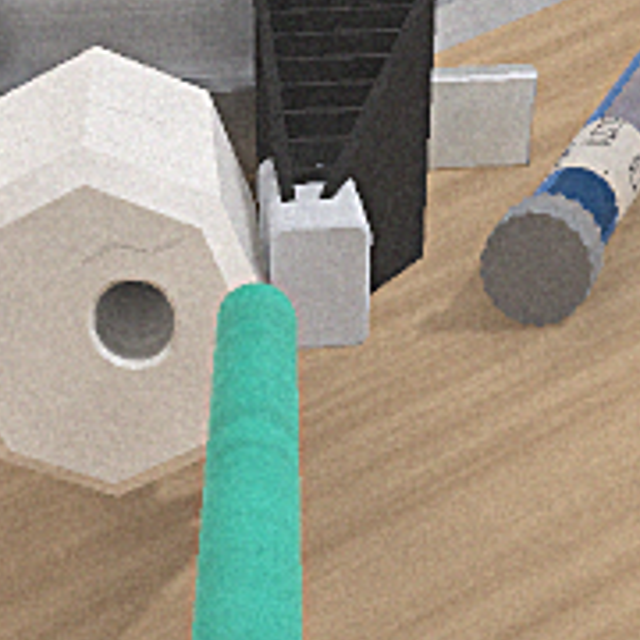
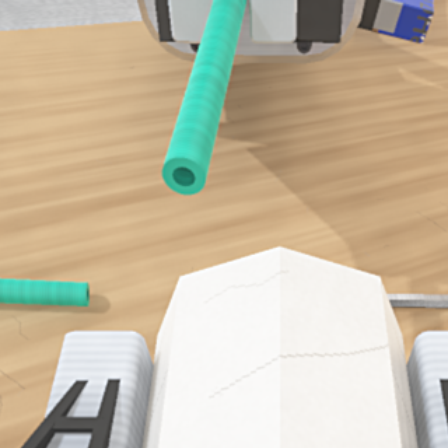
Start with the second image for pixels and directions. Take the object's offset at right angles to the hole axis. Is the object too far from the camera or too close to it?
Too close to the camera, by 5.4 mm.

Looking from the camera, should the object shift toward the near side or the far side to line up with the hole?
Far side

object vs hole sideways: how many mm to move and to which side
11.9 mm, right

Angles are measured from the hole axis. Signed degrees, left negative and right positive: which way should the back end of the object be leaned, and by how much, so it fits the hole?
-4.2°

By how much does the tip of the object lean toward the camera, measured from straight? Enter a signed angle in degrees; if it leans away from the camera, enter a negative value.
1.8°
